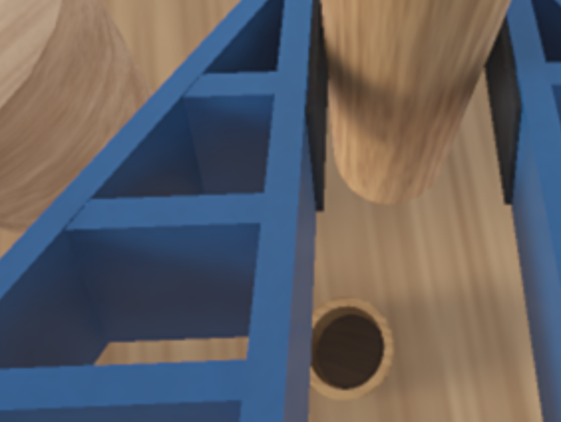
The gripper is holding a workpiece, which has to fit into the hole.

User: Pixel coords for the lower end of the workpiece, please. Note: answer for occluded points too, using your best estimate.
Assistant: (390, 147)
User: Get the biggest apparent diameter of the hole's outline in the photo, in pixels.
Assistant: 84 px
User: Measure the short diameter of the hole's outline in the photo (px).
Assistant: 76 px
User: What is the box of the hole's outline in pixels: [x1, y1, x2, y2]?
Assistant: [307, 306, 384, 389]
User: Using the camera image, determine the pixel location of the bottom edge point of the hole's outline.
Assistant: (345, 389)
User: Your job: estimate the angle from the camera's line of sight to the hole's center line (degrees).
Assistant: 3°
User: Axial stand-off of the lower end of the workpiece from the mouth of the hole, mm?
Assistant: Hard to tell when looking along the axis: about 71 to 92 mm. A side view would help.
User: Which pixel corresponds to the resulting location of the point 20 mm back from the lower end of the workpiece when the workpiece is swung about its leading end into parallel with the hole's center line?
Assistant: (389, 103)
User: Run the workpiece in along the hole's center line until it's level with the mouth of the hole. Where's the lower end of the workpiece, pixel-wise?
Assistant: (391, 244)
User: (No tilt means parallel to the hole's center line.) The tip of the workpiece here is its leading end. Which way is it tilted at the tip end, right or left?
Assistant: left
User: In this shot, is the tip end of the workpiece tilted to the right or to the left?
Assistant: It's tilted to the left.
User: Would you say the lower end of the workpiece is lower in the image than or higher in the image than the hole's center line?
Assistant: higher
